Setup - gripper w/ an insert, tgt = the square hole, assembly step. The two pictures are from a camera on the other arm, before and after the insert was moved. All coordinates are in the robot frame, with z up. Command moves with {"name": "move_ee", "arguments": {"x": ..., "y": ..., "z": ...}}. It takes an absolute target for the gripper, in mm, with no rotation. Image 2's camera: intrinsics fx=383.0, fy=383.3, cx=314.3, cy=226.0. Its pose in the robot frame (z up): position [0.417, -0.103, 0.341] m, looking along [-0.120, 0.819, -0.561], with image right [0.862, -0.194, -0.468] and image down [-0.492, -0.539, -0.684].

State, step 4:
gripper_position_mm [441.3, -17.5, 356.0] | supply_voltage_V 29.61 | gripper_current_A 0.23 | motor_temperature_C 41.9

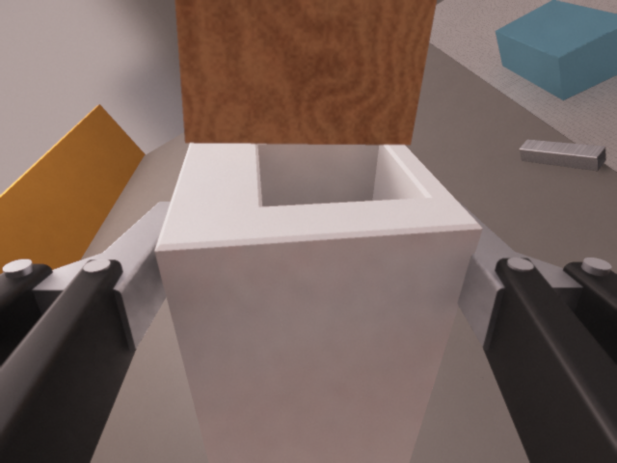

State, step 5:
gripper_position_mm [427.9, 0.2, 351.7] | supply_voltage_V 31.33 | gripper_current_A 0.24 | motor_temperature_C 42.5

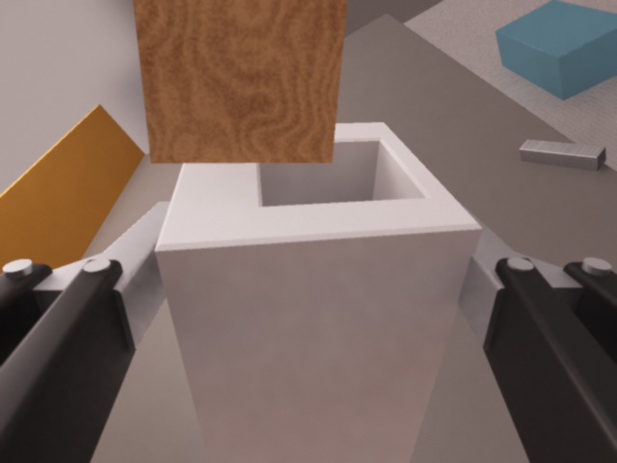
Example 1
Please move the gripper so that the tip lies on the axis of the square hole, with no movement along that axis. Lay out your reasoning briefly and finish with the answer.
Now at [427.9, 0.2, 351.7]
Move by [21.1, -1.5, -12.1]
x: 427.9 + 21.1 = 449.0
y: 0.2 - 1.5 = -1.3
z: 351.7 - 12.1 = 339.6
So: {"name": "move_ee", "arguments": {"x": 449.0, "y": -1.3, "z": 339.6}}

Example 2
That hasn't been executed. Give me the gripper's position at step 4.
[441.3, -17.5, 356.0]

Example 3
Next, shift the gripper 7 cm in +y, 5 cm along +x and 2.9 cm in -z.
{"name": "move_ee", "arguments": {"x": 477.9, "y": 70.2, "z": 322.7}}
